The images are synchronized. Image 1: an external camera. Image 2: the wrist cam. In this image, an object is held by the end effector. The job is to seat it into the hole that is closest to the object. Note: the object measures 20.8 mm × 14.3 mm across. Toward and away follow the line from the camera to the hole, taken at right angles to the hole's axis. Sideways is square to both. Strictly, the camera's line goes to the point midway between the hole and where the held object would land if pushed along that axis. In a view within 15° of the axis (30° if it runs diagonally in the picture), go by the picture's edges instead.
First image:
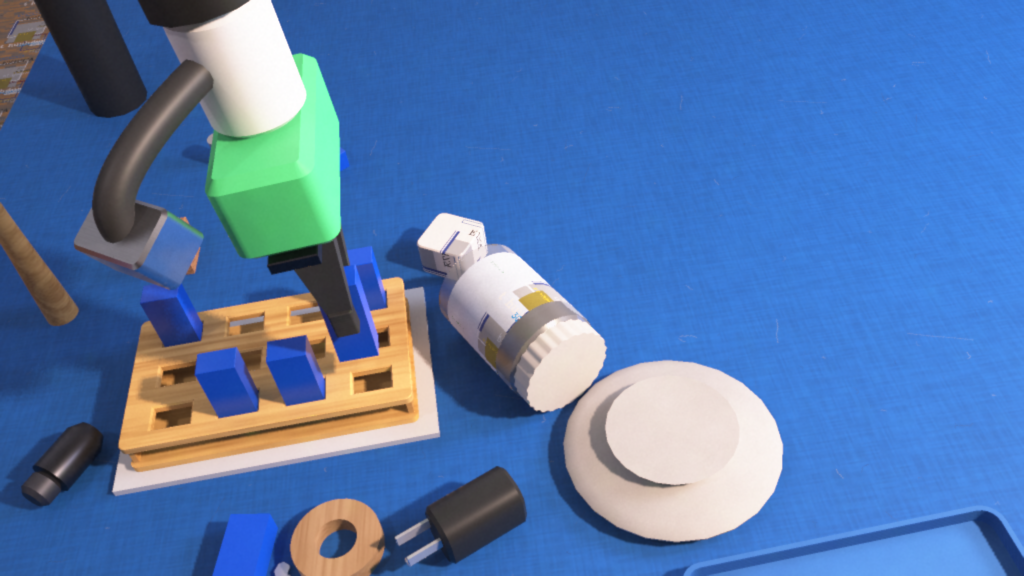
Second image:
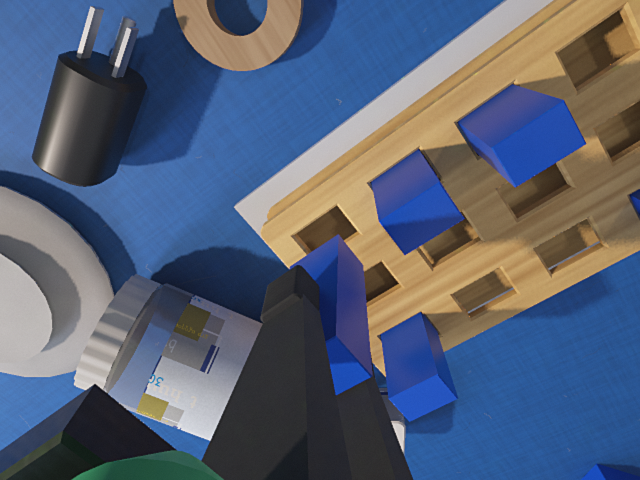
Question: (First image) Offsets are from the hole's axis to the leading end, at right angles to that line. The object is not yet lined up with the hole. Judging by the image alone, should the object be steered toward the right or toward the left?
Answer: Toward the right
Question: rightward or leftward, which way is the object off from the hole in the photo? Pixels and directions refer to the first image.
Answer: leftward
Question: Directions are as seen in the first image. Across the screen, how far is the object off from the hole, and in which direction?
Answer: 1.0 mm to the left
